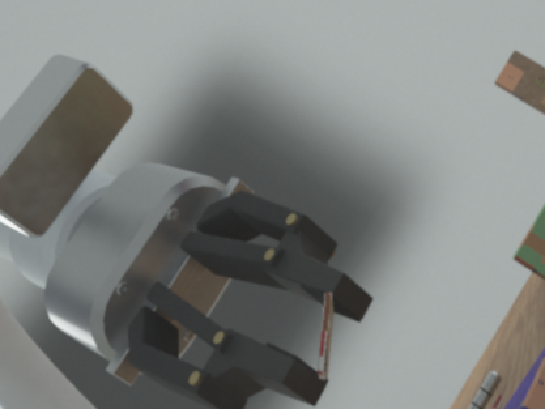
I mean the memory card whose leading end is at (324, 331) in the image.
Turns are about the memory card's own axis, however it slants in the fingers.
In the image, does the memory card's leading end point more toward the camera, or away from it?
Toward
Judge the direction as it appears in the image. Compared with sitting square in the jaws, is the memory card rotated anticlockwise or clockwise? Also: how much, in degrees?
25° anticlockwise
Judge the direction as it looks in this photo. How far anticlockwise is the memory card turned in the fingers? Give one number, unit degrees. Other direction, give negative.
25
